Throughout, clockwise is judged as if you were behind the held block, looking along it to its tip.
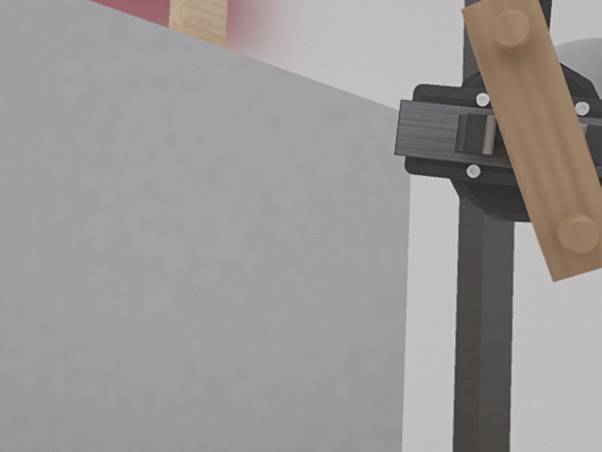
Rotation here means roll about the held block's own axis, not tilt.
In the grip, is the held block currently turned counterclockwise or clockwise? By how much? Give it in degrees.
26° clockwise
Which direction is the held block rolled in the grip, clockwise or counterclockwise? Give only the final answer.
clockwise
